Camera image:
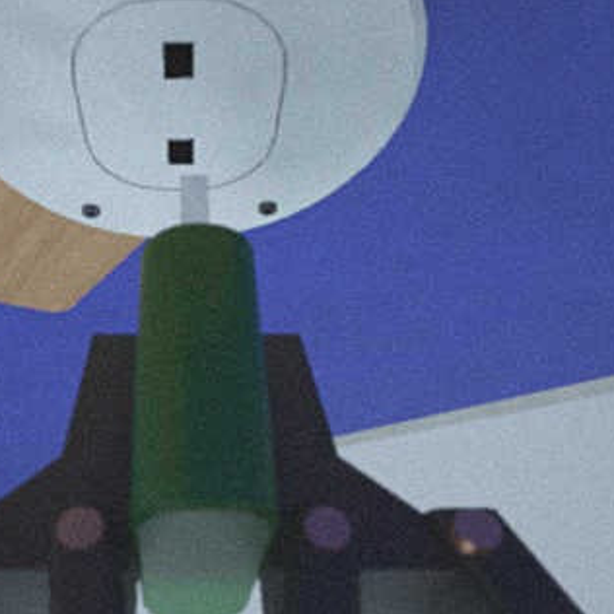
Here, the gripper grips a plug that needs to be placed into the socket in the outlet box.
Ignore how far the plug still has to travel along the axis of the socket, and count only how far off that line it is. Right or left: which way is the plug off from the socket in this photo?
It's off to the right.

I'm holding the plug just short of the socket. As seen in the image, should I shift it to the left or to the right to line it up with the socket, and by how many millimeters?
To the left, 2 mm

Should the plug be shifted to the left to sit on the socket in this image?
Yes

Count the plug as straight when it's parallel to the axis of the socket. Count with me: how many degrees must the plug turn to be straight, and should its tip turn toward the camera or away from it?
11 degrees, toward the camera.

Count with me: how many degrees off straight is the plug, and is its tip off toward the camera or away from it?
11 degrees, away from the camera.
